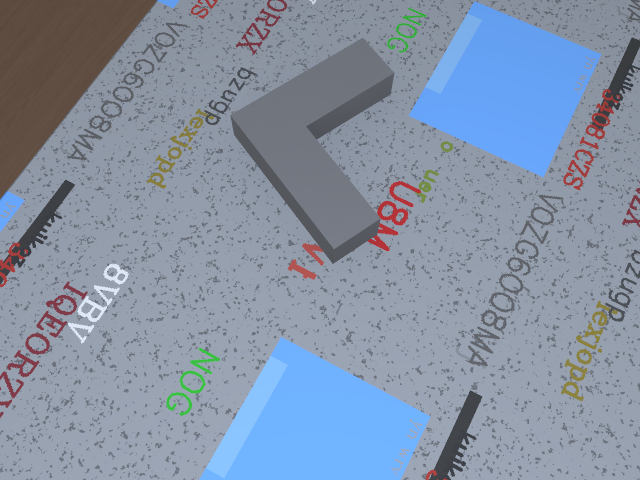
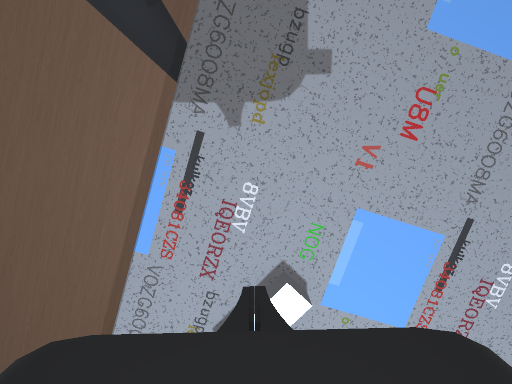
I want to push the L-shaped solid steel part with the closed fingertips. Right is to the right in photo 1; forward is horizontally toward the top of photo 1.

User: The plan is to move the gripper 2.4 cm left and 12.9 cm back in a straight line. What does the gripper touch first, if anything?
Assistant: Nothing
